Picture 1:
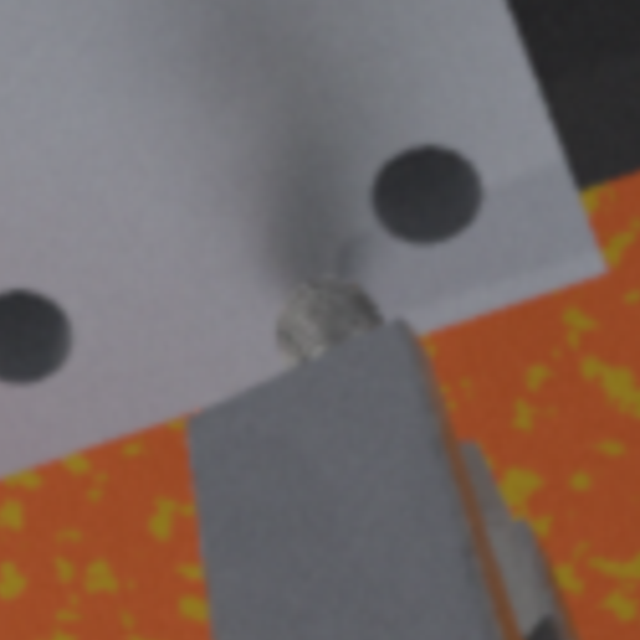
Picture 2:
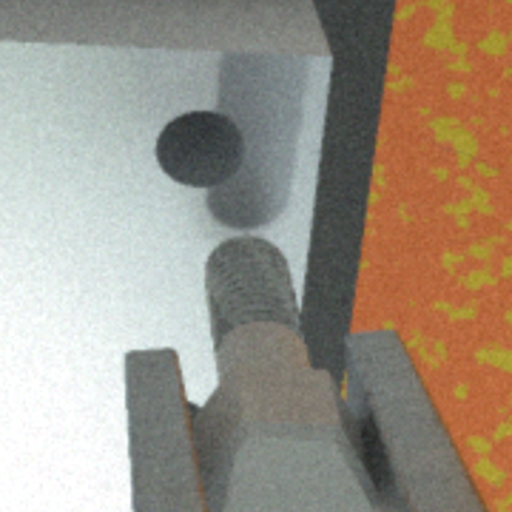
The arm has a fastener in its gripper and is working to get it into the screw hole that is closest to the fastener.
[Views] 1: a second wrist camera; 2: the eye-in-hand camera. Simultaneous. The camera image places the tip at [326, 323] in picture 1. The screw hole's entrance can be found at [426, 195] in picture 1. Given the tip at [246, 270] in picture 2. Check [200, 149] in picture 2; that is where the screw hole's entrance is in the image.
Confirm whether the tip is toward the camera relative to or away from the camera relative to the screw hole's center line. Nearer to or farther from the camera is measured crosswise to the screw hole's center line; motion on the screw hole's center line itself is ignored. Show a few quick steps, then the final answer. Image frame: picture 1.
Picture 1: tip at [326, 323], screw hole at [426, 195]
Picture 2: tip at [246, 270], screw hole at [200, 149]
Let g be the gap along the axis, d the offset away from picture 1's camera, and s the offset to the right in picture 1
s ≈ -9.6 mm
In picture 1 it looks 6.6 mm out along the axis: 0.54 g + 0.84 d + 0.05 s = 6.6
In picture 2 it looks 2.1 mm across the axis (right is positive): 0.94 d + 0.34 s = 2.1
Solving: g = 4.2 mm, d = 5.7 mm
=> away
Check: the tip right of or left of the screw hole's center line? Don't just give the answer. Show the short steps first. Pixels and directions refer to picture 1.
Tip at [326, 323], screw hole at [426, 195]
Gap along the axis ≈ 4.1 mm
Pushed straight in, it lands at [319, 291]
Its miss has a component of 129.4 px left
Scale that way ≈ 13.49 px/mm
Offset = 129.4 / 13.49 = 9.6 mm
=> left
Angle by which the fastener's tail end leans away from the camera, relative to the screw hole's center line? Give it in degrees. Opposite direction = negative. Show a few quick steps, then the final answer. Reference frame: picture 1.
Tip at [326, 323]
10 mm back along its center line: [356, 400]
If it were straight, that would be at [346, 409]
The difference has a component of 6.2 px toward the camera
At about 12.54 px/mm, that's 6.2 / 12.54 = 0.5 mm
Its tail end leans asin(0.5 / 10) = 3° that way, so its tip points away from the camera
=> -3
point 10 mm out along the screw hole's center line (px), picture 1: [452, 272]
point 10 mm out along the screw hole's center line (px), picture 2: [212, 212]
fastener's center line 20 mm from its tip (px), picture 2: [269, 405]
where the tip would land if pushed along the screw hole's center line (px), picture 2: [240, 243]
